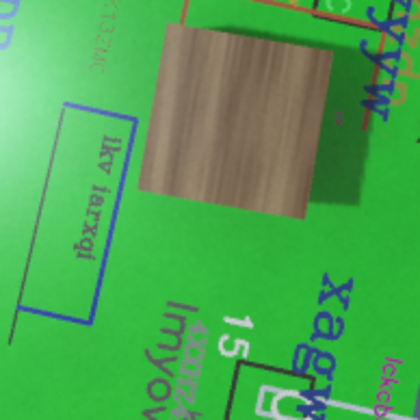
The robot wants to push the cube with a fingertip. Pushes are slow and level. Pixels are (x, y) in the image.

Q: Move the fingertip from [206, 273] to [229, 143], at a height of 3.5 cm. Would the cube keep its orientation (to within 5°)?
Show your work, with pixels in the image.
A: In the image, it goes mostly up.
The center of mass is at [234, 117].
The push's line passes through the center of mass.
Pushing up, through the center of mass, slides it with almost no turn.
Answer: Yes.
